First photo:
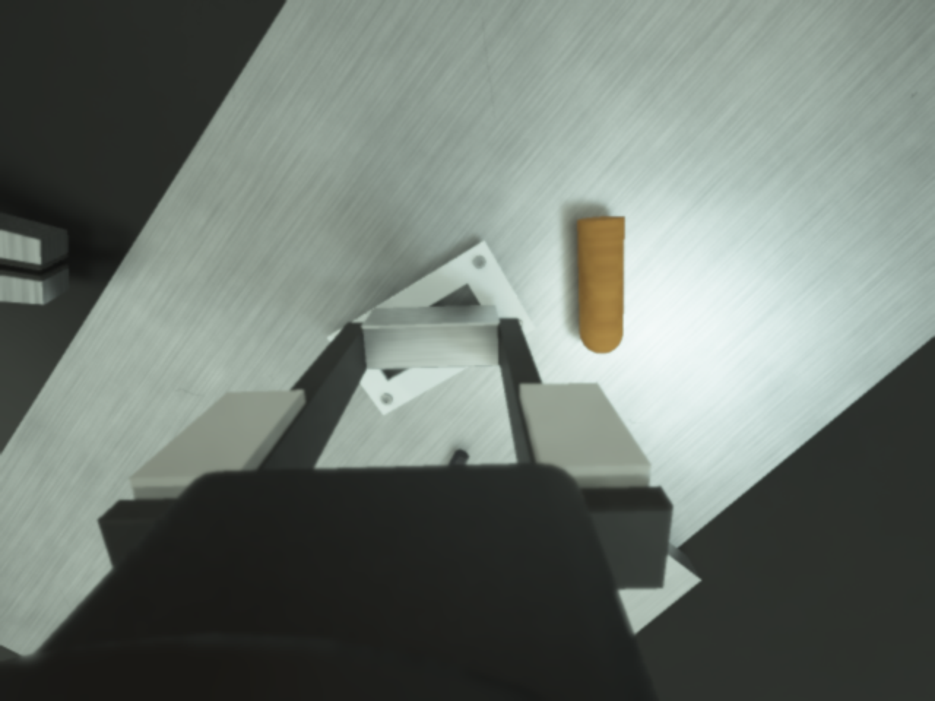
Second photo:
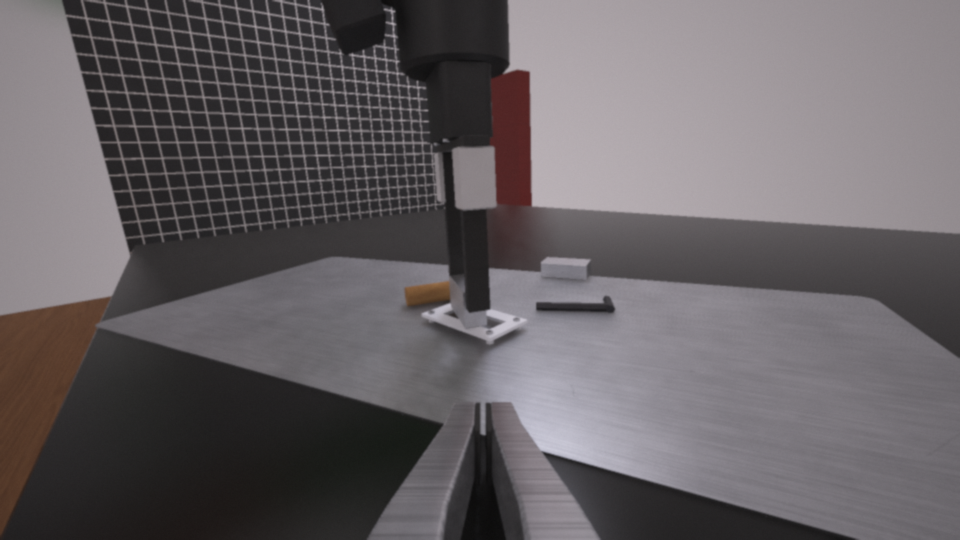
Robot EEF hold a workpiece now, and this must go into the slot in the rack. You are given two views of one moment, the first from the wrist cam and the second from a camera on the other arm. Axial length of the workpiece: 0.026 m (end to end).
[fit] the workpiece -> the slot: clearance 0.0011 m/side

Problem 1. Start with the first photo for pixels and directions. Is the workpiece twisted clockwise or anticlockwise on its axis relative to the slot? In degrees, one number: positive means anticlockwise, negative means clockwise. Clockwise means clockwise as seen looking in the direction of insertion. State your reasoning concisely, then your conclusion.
Across its leading end, its midline runs from (378, 327) to (493, 324)
Matched to the slot, that would run from (387, 354) to (485, 296)
So it's rolled about 30° clockwise
Final answer: -30

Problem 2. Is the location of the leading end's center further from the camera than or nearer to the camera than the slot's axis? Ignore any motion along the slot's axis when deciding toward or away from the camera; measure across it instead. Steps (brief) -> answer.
The first photo: leading end at (435, 325), slot at (426, 333)
The second photo: leading end at (467, 316), slot at (473, 317)
Let g be the gap along the axis, d the offset away from the first photo's camera, and s the offset to the right in the first photo
s ≈ 2.9 mm
In the first photo it looks -4.1 mm out along the axis: 0.3 g + 0.95 d - 0.02 s = -4.1
In the second photo it looks 1.3 mm out along the axis: 0.93 g - 0.01 d + 0.37 s = 1.3
Solving: g = 0.2 mm, d = -4.3 mm
Final answer: Nearer

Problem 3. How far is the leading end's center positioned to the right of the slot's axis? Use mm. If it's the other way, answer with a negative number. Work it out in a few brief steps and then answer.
Leading end at (435, 325), slot at (426, 333)
Gap along the axis ≈ 0.2 mm
Pushed straight in, it lands at (435, 325)
Its miss has a component of 7.5 px to the right
Scale that way ≈ 2.56 px/mm
Offset = 7.5 / 2.56 = 2.9 mm
Final answer: 2.9

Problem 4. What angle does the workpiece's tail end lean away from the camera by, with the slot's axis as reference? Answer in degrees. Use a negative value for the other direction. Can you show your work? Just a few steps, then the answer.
If it were straight, the workpiece would be seen about 16° from end-on
It's seen about 16° from end-on
Its tail end leans 16 - 16 = 0°
Final answer: 0

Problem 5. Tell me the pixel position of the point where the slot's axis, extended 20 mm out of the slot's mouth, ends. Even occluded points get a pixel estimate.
(421, 350)

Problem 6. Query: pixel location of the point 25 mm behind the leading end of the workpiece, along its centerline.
(431, 345)

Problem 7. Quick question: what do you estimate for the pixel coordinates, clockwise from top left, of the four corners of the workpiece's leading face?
(376, 309), (493, 306), (494, 341), (379, 344)

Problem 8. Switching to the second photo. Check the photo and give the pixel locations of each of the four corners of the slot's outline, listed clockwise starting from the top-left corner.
(442, 313), (459, 307), (506, 321), (489, 329)

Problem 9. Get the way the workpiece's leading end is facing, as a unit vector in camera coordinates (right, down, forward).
[0.05, 0.97, 0.24]

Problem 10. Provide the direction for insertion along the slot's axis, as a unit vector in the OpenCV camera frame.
[0.05, 0.97, 0.24]

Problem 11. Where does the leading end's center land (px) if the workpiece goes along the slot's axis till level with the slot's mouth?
(467, 316)
